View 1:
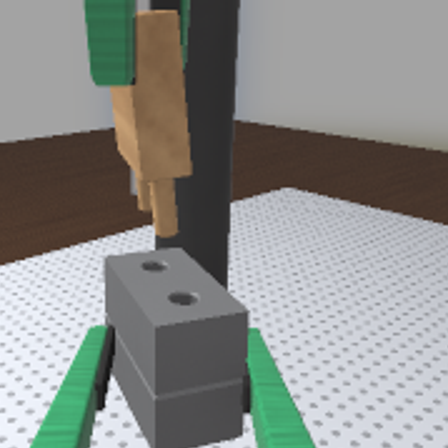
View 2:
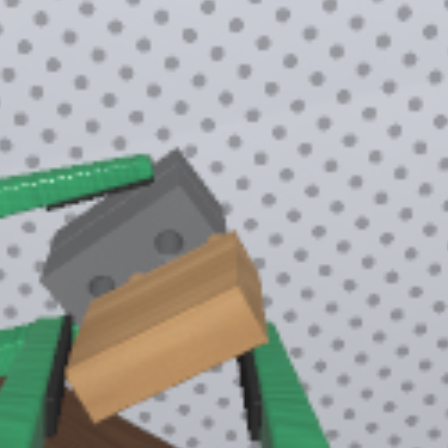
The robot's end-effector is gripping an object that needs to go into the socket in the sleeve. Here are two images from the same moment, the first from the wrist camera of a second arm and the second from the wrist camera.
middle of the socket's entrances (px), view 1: [169, 280]
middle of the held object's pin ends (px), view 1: [157, 220]
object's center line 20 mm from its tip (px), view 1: [149, 140]
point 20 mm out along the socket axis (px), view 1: [169, 198]
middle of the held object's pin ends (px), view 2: [178, 264]
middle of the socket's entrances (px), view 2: [135, 267]
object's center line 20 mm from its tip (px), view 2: [173, 297]
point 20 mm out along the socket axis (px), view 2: [132, 306]
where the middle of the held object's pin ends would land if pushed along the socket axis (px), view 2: [177, 245]
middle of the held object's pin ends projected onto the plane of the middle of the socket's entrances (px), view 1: [157, 263]
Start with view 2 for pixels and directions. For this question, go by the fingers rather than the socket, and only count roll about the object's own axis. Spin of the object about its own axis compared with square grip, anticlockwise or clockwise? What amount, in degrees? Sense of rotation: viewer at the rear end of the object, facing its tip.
30.1° anticlockwise
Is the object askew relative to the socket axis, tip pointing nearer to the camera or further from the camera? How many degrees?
5.0° further
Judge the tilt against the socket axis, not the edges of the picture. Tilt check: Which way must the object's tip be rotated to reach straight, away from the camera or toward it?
The tip must be rotated 5.0° toward the camera.
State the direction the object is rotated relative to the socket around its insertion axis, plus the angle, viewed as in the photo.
clockwise, 7.0°
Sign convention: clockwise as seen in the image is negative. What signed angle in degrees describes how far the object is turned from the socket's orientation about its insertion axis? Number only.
-7.0
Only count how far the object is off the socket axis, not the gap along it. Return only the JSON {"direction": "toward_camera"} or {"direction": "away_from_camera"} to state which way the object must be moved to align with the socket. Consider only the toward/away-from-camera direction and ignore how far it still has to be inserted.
{"direction": "away_from_camera"}
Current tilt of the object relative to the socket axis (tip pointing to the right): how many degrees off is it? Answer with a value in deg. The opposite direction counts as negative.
3.8
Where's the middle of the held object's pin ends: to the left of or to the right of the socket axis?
right
